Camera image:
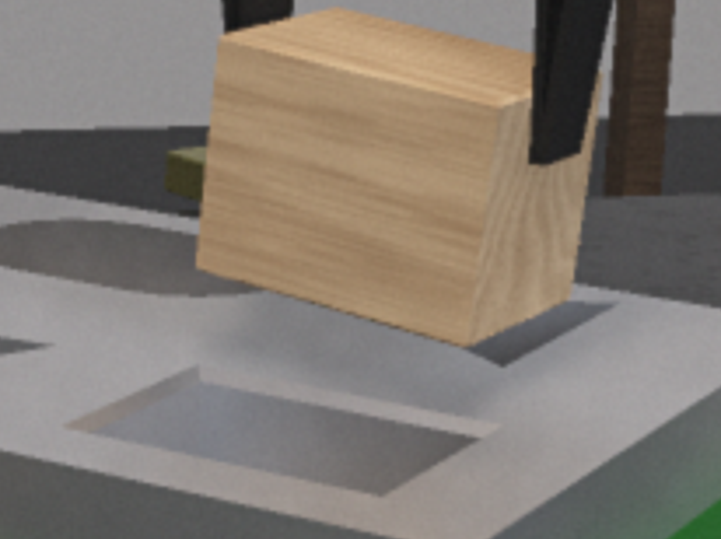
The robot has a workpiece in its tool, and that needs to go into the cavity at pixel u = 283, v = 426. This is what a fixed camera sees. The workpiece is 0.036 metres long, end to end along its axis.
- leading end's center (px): [383, 286]
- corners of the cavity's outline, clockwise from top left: [77, 425], [201, 369], [485, 426], [375, 490]
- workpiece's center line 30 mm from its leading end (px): [407, 94]
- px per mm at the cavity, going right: 7.0
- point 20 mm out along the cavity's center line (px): [288, 290]
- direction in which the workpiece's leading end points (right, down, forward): [-0.10, 0.94, 0.33]
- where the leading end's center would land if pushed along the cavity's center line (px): [379, 370]
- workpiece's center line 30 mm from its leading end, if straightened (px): [392, 91]

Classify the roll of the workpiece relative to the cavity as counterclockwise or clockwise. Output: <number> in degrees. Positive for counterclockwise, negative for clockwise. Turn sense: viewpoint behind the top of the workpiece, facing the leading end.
-3

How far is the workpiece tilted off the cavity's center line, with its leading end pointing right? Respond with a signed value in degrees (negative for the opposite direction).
-4

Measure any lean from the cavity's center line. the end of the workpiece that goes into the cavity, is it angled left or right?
left

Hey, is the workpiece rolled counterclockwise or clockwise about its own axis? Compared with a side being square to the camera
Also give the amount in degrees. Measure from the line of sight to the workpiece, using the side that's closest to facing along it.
clockwise, 28°

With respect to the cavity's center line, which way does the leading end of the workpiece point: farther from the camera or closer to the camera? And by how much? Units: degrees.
farther, 2°

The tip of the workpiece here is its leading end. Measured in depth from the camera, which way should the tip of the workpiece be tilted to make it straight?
Toward the camera

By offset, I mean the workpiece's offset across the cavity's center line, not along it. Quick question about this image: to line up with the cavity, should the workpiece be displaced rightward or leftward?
It should be displaced leftward.

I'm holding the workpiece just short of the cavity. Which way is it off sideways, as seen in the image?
Right.

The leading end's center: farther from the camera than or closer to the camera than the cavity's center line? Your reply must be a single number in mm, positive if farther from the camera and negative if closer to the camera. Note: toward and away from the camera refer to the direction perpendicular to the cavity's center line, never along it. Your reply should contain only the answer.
29.4

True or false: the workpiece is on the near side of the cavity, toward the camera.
False
